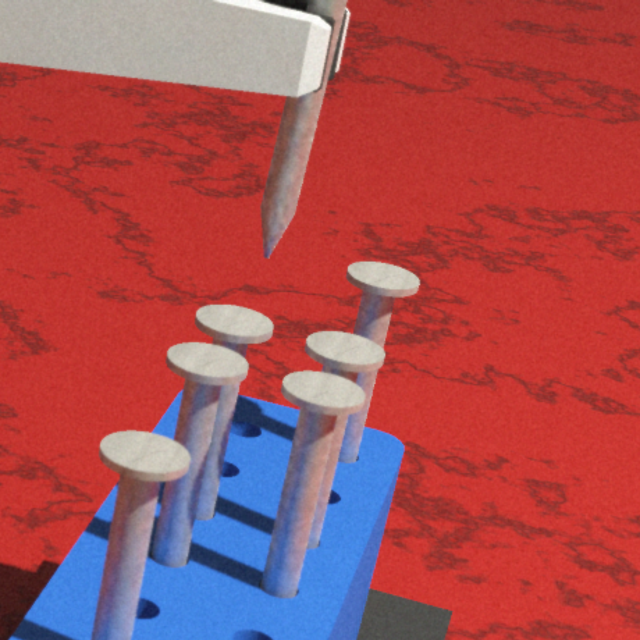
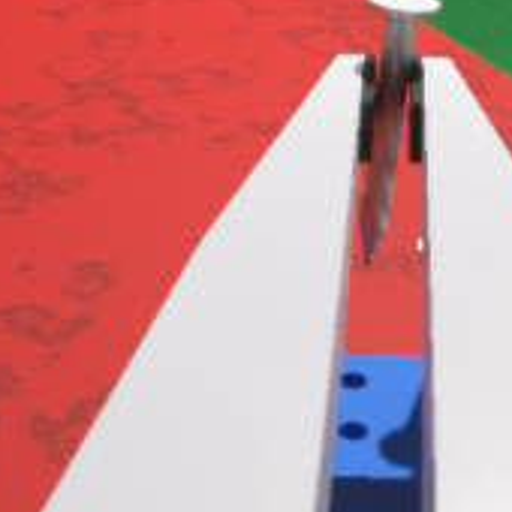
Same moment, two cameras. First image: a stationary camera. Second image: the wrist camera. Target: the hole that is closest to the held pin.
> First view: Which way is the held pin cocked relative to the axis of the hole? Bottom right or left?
left
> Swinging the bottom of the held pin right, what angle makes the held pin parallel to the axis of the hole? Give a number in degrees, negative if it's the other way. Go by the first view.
2
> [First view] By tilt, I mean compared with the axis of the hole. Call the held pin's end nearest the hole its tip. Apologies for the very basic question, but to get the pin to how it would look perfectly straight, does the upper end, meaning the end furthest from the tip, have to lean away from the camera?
Yes
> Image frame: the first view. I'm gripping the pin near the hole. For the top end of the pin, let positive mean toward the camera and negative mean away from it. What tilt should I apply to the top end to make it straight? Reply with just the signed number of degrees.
-5
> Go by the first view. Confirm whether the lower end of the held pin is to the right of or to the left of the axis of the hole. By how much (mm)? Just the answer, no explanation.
right, 0.2 mm
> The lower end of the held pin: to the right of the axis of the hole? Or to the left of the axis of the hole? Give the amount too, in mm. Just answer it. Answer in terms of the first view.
right, 0.2 mm
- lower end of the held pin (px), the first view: (266,257)
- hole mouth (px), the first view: (221,468)
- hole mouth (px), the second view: (353,431)
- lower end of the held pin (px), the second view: (367,265)
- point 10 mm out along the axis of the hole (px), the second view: (356,379)
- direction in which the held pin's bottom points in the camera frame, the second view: [-0.11, 0.96, 0.24]
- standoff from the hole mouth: 30.1 mm
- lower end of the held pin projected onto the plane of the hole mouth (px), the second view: (356,430)
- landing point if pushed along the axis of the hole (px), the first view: (222,470)
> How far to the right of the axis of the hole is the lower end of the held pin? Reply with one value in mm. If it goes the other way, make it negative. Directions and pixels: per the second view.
0.6
